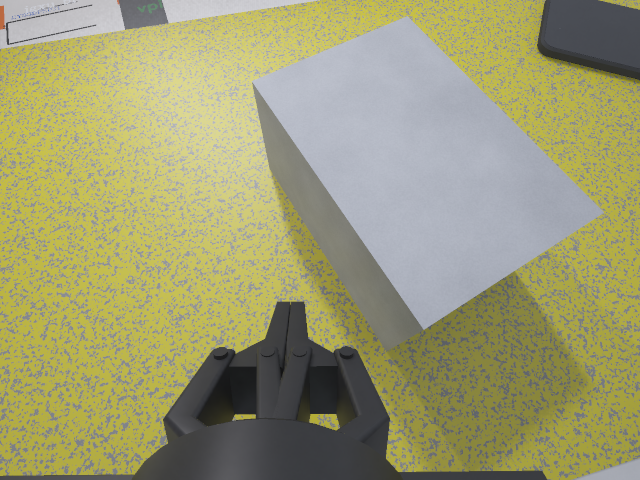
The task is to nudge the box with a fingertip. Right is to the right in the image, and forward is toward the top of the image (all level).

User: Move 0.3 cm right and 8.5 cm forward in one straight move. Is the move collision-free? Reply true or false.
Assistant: false
